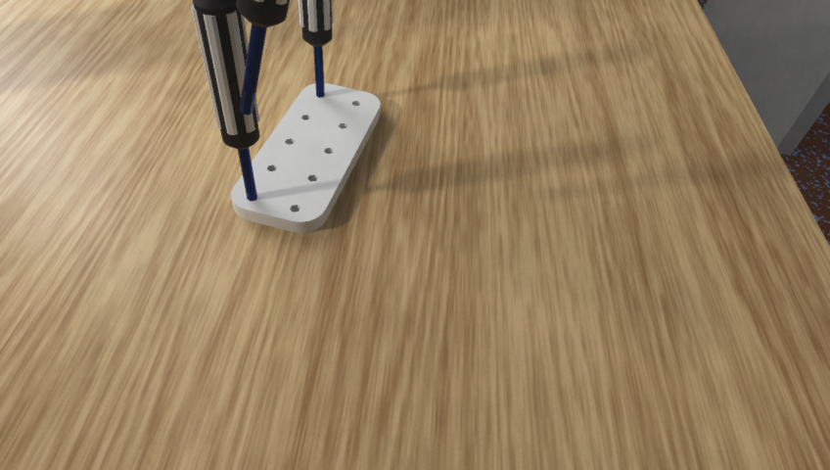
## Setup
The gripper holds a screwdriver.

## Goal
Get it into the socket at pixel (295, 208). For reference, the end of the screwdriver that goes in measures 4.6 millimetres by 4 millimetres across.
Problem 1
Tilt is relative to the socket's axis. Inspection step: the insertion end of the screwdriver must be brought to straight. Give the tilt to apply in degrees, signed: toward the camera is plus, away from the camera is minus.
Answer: 6°

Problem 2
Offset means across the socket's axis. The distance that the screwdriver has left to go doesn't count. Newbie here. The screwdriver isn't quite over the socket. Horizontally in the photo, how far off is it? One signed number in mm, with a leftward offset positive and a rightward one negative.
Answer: +13 mm

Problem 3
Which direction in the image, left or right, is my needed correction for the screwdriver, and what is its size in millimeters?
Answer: Right, 13 mm

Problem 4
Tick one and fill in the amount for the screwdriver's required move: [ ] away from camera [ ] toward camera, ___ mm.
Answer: Away from camera, 11 mm

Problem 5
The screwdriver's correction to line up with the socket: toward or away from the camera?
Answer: Away

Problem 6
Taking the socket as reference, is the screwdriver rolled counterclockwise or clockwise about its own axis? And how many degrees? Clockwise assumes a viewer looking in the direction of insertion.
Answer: Unclear from this view: probably between 26° clockwise and 5° counterclockwise. I'd look again from closer, or from another side.

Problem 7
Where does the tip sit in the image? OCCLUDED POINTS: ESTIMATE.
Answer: (246, 111)

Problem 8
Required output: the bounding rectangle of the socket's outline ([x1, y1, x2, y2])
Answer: [289, 204, 300, 212]

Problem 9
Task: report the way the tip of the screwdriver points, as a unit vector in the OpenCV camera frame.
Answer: [-0.33, 0.60, 0.73]

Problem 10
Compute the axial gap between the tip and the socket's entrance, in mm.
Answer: 61

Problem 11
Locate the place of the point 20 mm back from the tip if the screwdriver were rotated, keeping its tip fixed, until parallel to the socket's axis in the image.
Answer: (237, 59)

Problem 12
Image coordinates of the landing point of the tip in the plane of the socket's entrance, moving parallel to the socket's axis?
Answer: (266, 229)
